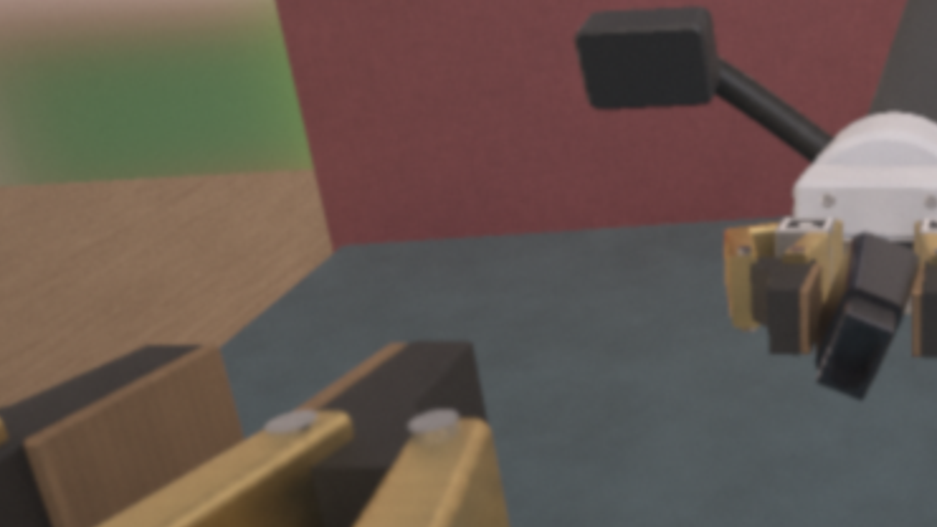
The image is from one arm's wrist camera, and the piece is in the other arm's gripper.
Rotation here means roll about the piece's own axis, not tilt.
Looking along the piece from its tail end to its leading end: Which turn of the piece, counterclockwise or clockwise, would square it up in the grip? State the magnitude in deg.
clockwise, 23.0 degrees
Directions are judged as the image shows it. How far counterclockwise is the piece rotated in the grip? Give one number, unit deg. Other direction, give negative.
-23.0
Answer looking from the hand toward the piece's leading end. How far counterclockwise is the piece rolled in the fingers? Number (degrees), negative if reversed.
23.0
